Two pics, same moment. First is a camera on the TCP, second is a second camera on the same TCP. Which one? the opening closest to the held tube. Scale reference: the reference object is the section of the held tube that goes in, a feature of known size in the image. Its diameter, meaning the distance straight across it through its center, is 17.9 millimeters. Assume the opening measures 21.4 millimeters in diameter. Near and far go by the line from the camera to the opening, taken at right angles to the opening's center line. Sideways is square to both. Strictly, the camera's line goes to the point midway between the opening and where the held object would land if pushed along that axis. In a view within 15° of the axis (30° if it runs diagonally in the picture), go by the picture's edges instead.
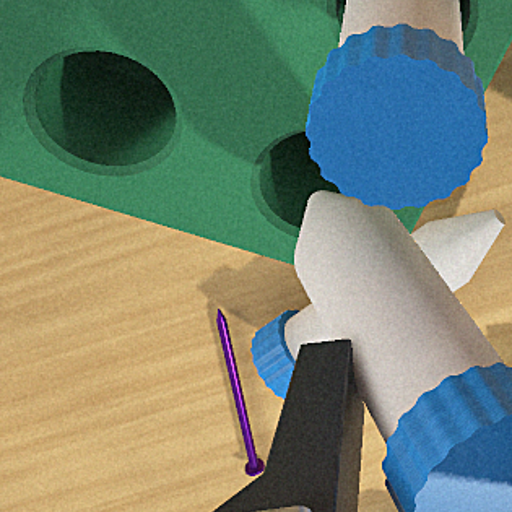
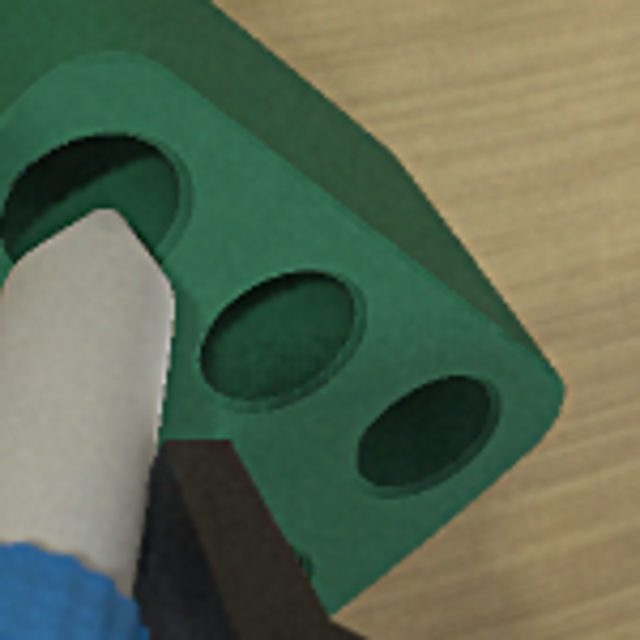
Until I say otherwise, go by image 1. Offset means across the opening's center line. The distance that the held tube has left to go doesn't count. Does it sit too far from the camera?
Yes.
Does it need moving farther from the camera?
No.
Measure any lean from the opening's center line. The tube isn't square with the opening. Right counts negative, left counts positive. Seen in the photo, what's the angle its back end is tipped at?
-21°
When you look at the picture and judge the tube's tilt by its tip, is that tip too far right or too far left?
The tip is too far left.
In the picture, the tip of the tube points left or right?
left
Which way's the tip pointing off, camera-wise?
Away from the camera.
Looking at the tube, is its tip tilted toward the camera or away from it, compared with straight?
away
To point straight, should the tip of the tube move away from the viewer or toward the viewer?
toward
